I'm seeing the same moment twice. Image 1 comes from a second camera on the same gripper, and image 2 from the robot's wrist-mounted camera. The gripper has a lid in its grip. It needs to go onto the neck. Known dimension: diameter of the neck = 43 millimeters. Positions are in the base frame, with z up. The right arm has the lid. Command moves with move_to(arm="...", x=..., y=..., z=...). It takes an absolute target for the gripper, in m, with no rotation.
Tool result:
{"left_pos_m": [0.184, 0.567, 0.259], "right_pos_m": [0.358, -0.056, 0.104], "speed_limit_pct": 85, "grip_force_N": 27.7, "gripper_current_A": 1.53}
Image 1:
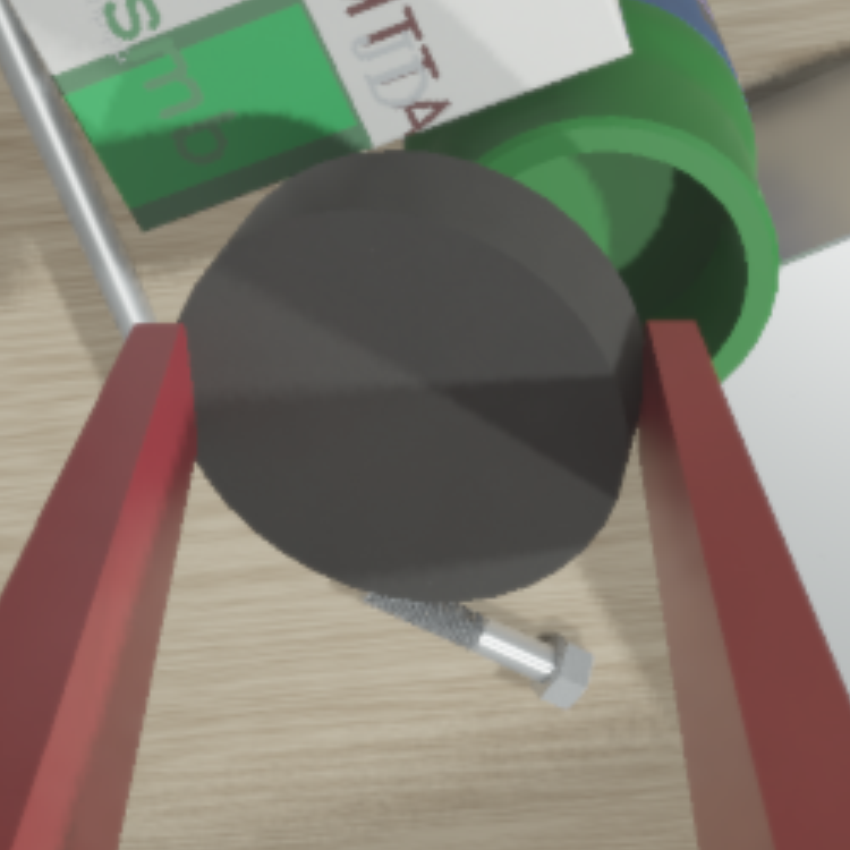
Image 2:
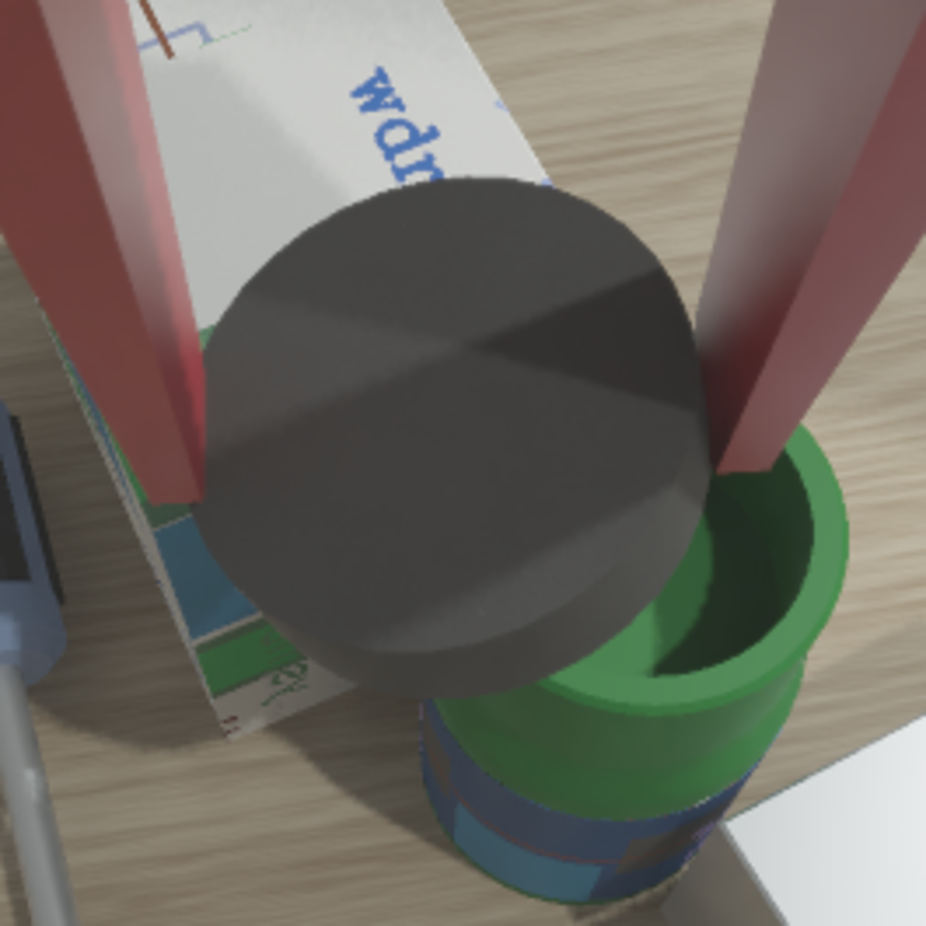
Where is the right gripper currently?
[0.358, -0.056, 0.104]

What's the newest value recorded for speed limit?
85%

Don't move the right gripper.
move_to(arm="right", x=0.358, y=-0.056, z=0.104)

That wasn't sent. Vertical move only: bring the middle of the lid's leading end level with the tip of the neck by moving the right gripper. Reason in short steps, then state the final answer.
Now at [0.358, -0.056, 0.104]
Move by [0.000, 0.000, -0.014]
x: 0.358 + 0.000 = 0.358
y: -0.056 + 0.000 = -0.056
z: 0.104 - 0.014 = 0.090
=> move_to(arm="right", x=0.358, y=-0.056, z=0.090)
